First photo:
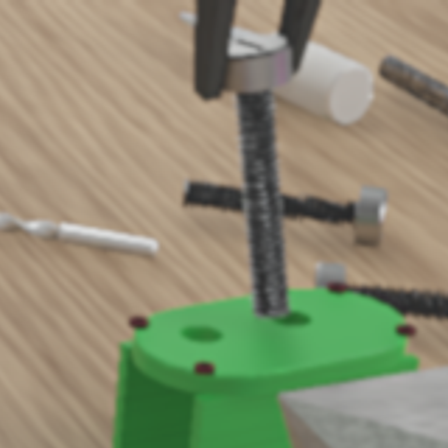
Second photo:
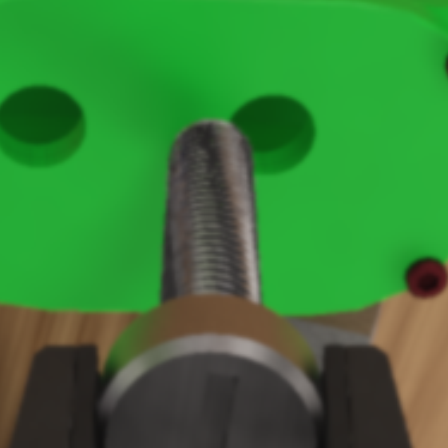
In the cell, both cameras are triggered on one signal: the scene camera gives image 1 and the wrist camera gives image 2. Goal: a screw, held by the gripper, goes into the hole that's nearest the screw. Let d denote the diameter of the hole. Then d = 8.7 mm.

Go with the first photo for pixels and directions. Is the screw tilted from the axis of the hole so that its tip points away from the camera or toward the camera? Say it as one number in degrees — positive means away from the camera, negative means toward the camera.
-2

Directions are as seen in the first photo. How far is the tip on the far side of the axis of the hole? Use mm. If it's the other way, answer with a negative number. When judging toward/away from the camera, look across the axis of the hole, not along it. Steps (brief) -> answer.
The first photo: tip at [271, 313], hole at [290, 318]
The second photo: tip at [210, 156], hole at [270, 135]
Let g be the gap along the axis, d the offset away from the first photo's camera, and s the offset to the right in the first photo
s ≈ -3.9 mm
In the first photo it looks 0.5 mm out along the axis: 0.93 g + 0.37 d = 0.5
In the second photo it looks -5.9 mm across the axis (right is positive): 0.86 d + 0.52 s = -5.9
Solving: g = 2.3 mm, d = -4.5 mm
Answer: -4.5

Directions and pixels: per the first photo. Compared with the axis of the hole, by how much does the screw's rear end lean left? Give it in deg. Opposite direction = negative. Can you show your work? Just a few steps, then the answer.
Tip at [271, 313]
50 mm back along its center line: [251, 60]
If it were straight, that would be at [299, 63]
The difference has a component of 49.1 px left
At about 5.27 px/mm, that's 49.1 / 5.27 = 9.3 mm
Its rear end leans asin(9.3 / 50) = 11° that way, so its tip points right
Answer: 11
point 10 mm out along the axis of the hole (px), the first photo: [296, 271]
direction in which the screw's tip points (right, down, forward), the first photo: [0.11, 0.85, 0.52]
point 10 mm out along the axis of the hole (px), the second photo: [286, 188]
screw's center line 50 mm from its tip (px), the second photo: [210, 422]
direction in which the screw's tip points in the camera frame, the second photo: [0.00, -0.41, 0.91]
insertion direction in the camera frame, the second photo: [-0.11, -0.54, 0.83]
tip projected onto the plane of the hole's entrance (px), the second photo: [208, 144]
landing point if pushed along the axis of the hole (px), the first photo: [270, 324]
